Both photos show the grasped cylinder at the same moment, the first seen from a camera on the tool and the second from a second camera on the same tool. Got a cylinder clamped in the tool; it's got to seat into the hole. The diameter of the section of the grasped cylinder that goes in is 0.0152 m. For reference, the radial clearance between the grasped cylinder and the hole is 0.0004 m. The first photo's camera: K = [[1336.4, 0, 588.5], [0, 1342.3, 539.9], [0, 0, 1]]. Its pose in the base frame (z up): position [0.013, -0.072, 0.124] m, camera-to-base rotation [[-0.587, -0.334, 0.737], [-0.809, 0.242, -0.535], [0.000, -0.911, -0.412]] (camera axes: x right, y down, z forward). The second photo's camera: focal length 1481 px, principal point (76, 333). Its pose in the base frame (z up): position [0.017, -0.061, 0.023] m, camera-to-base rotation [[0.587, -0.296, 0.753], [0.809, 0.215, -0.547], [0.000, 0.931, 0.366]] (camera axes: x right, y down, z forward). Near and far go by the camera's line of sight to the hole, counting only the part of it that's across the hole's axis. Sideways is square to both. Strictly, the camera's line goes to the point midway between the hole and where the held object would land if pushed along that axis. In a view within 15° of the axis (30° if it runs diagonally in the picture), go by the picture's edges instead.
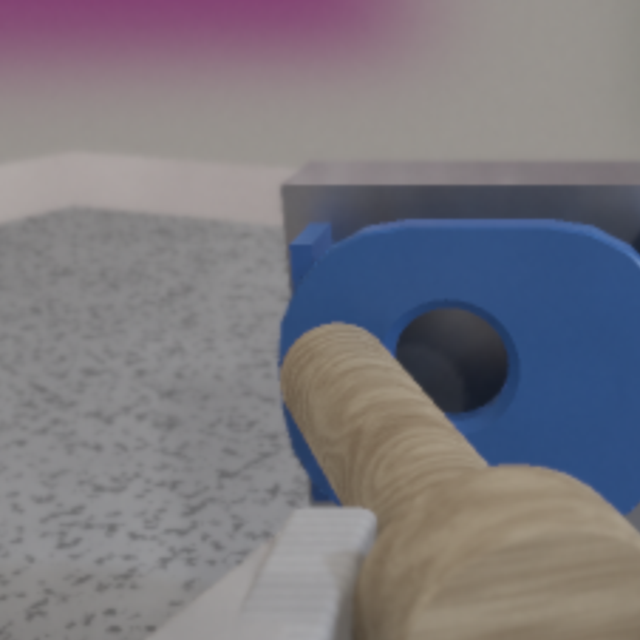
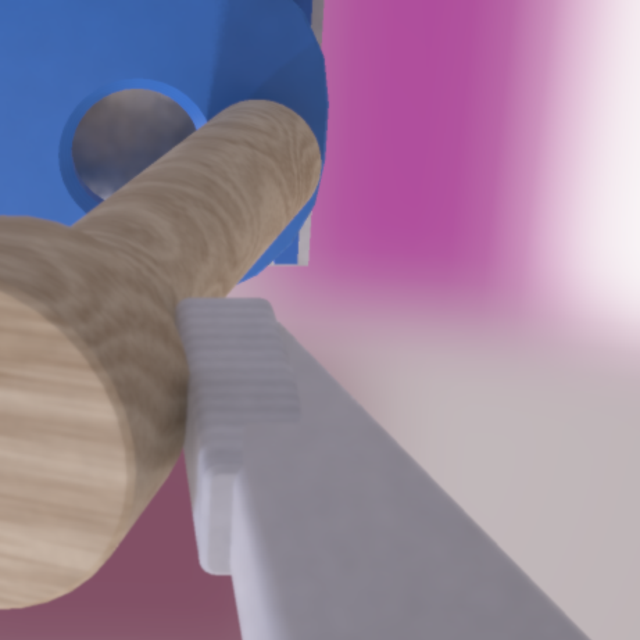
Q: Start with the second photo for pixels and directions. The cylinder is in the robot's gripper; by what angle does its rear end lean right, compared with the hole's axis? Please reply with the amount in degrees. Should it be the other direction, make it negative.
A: -20
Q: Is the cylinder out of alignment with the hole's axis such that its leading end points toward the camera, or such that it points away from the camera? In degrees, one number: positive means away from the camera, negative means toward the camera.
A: 7
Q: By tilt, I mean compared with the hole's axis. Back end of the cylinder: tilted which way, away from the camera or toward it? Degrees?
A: Toward the camera, 7°
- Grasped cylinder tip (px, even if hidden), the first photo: (334, 376)
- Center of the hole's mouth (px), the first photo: (449, 369)
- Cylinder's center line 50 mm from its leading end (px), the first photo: (431, 512)
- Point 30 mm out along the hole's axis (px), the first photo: (425, 445)
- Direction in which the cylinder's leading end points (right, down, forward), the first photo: [-0.36, -0.38, 0.85]
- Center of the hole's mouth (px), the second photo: (136, 155)
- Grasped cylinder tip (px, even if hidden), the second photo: (262, 158)
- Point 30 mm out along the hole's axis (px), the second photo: (147, 228)
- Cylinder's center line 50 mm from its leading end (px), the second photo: (126, 287)
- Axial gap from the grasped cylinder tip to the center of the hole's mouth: 2 mm
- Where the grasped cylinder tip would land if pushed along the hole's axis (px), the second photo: (259, 153)
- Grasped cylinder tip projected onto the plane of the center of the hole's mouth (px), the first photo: (337, 370)
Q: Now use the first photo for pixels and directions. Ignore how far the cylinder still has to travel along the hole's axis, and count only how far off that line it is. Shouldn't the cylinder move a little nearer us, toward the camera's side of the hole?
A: Yes
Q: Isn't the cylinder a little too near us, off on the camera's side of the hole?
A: No
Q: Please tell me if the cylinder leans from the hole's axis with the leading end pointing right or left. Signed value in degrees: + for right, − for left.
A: -19
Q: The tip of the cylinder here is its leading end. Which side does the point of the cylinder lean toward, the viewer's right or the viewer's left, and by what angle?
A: The viewer's left, 19°
